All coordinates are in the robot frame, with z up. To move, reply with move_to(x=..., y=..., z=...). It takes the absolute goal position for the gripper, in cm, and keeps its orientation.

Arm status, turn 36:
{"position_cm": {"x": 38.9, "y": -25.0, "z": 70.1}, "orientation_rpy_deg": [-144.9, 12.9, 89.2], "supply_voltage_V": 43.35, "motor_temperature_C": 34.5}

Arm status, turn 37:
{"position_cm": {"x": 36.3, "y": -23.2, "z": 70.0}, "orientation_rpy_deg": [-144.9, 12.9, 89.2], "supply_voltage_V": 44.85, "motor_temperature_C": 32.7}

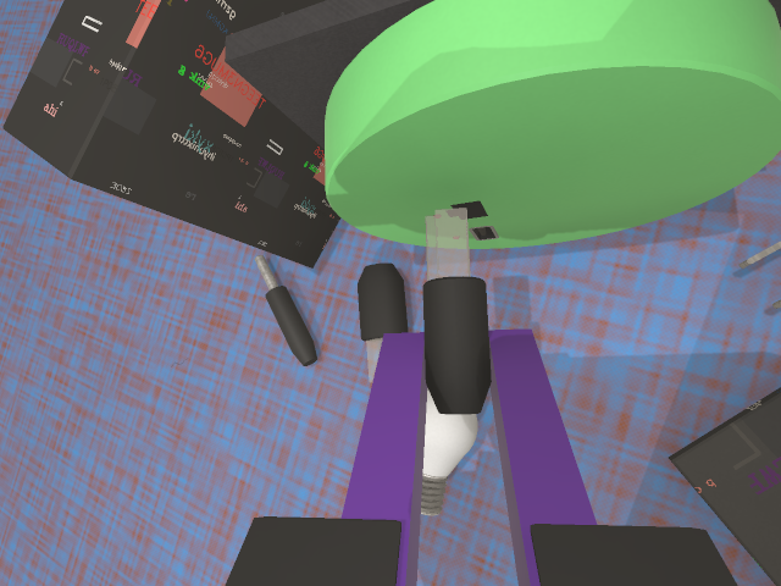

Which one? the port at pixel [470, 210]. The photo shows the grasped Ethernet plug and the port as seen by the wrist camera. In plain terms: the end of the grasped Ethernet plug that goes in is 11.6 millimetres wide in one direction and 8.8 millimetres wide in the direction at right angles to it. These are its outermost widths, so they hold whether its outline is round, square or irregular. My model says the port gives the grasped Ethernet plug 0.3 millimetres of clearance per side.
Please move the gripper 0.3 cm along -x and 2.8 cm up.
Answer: move_to(x=36.0, y=-23.2, z=72.8)

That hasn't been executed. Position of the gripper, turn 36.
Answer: {"x": 38.9, "y": -25.0, "z": 70.1}
